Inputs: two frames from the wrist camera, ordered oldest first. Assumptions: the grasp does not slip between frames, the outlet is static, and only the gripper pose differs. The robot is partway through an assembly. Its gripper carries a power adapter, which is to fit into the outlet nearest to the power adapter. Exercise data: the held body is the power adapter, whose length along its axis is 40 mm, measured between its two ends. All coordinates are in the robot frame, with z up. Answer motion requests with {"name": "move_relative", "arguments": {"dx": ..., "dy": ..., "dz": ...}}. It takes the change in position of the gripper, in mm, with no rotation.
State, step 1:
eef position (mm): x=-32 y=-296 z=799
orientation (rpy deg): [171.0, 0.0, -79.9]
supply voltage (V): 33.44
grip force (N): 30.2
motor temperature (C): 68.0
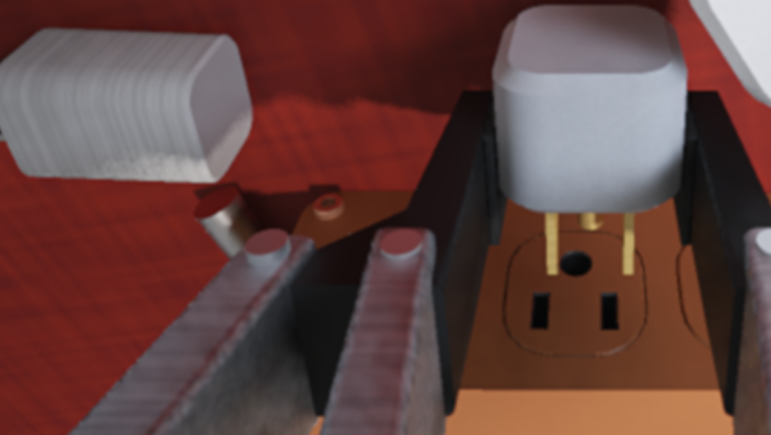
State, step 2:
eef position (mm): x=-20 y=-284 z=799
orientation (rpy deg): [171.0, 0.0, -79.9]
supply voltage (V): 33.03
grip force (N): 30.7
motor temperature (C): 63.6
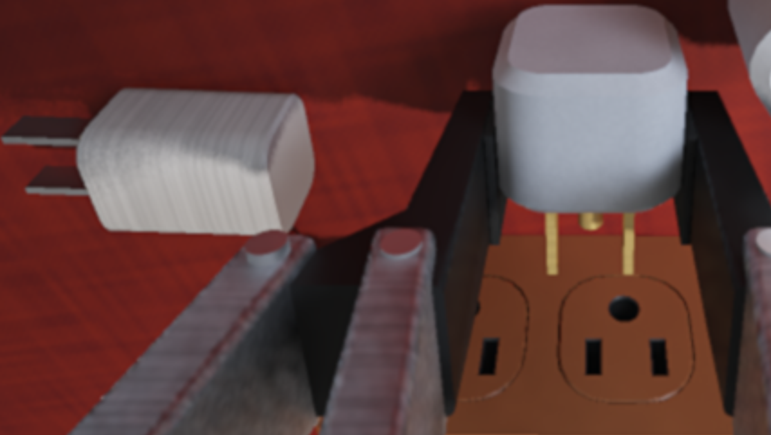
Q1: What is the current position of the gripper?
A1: x=-20 y=-284 z=799
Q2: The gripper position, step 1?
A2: x=-32 y=-296 z=799
